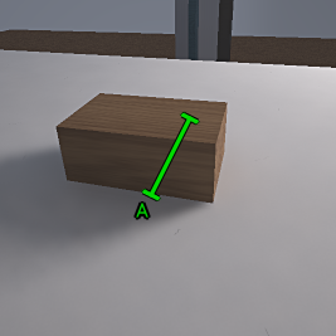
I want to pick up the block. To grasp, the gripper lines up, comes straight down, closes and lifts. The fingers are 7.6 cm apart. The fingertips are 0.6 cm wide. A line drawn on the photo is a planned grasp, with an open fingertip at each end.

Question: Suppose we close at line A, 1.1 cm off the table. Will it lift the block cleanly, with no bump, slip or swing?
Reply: Yes.
